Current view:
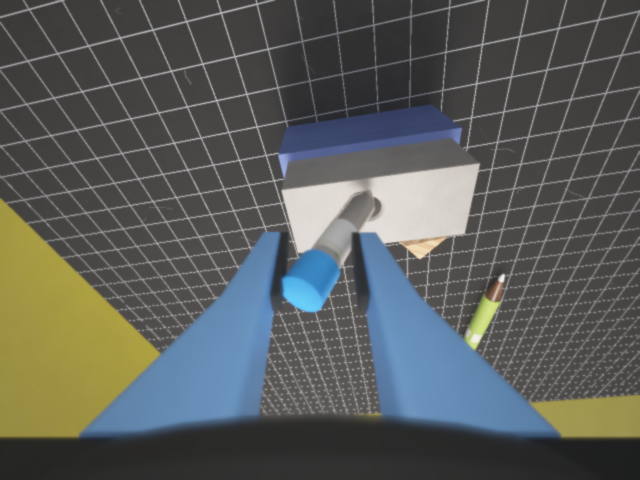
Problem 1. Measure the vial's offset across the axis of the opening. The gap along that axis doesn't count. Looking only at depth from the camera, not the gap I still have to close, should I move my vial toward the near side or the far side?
Toward the far side.
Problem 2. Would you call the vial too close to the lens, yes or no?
Yes
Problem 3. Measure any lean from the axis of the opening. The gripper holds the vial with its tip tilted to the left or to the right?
The tip is tilted to the right.
